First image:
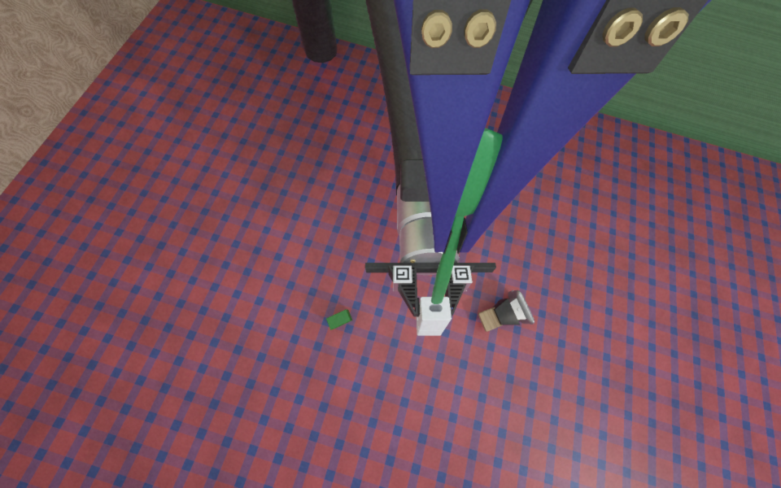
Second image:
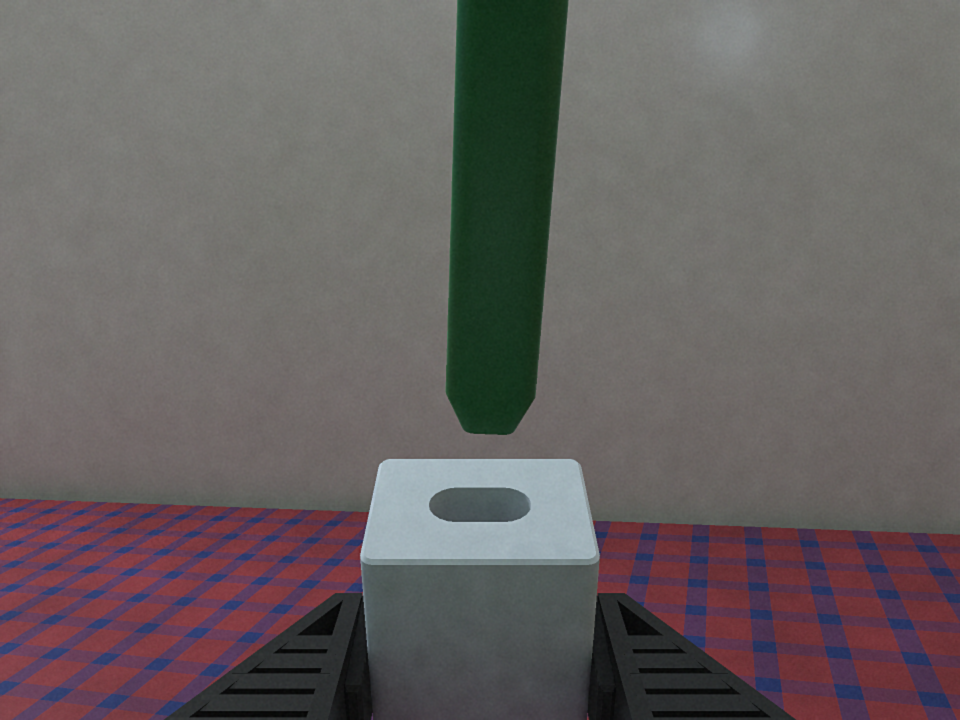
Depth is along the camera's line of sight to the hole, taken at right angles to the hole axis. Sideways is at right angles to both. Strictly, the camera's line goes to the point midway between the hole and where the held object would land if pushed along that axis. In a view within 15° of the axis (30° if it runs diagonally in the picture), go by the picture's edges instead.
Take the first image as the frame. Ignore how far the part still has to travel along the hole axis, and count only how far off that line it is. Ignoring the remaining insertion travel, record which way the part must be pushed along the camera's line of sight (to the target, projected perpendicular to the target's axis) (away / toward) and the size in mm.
Toward, 1 mm
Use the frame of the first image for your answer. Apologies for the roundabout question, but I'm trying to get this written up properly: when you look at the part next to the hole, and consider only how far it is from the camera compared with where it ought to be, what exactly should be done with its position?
Move it closer to the camera
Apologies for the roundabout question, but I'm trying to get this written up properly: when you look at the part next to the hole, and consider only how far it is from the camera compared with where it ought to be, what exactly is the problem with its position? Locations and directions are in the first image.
It's too far from the camera
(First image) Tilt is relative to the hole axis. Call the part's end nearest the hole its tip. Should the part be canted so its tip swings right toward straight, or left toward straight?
Left
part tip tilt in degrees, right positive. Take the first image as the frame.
2
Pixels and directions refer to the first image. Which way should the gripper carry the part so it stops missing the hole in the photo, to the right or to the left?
It should carry it to the right.
